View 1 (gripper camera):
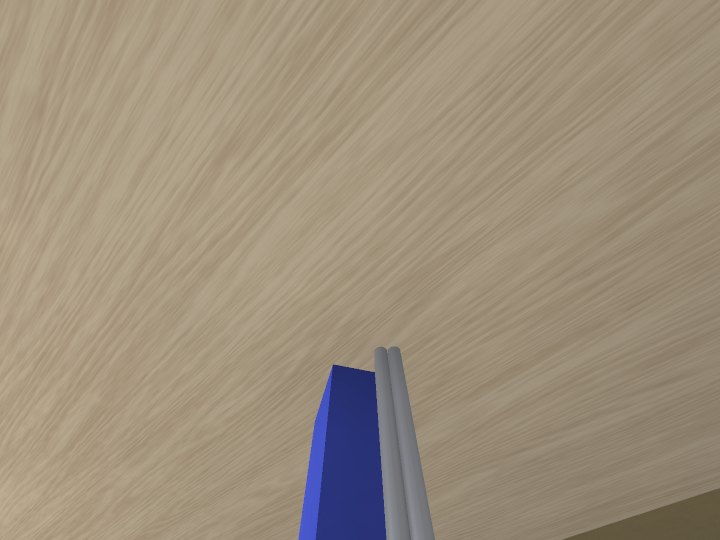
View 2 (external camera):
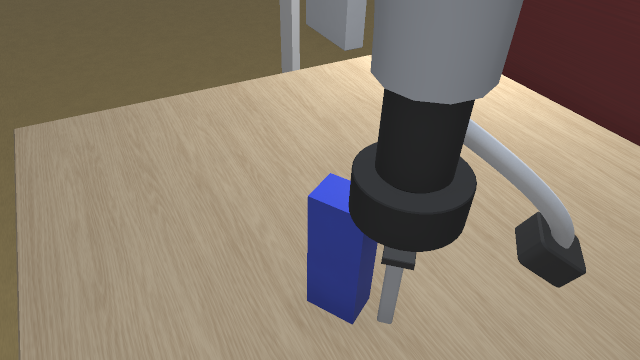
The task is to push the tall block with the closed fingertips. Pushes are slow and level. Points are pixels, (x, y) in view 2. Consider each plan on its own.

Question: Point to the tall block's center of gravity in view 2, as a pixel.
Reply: (342, 252)

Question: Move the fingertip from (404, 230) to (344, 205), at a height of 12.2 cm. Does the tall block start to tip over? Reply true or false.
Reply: true

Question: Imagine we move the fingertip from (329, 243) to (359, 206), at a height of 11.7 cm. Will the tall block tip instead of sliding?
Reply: Yes.
